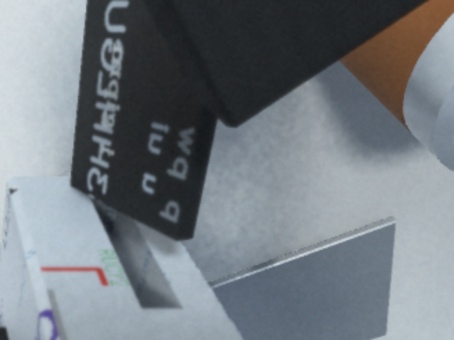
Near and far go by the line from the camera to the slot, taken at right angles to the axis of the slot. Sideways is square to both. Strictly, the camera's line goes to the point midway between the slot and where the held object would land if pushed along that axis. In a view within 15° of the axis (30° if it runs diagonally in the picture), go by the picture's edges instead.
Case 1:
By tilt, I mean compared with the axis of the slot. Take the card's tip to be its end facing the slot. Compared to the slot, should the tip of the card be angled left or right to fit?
Left.

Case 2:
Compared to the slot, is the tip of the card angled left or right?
Right.

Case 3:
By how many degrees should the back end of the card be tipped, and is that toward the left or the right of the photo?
5.2°, toward the right.

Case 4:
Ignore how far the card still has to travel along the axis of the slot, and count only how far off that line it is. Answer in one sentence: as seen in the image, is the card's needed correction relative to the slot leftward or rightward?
Its needed correction is rightward.

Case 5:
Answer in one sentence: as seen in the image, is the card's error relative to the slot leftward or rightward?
Its error is leftward.

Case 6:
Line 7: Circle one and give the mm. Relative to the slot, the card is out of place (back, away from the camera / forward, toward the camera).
Back, away from the camera, 4.4 mm

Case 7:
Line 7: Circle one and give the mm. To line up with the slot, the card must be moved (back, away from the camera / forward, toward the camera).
Forward, toward the camera, 4.4 mm

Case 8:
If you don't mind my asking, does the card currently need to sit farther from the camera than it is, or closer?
closer

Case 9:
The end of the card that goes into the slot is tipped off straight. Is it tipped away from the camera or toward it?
toward

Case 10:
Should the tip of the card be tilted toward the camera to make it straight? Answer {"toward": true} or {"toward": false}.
{"toward": false}
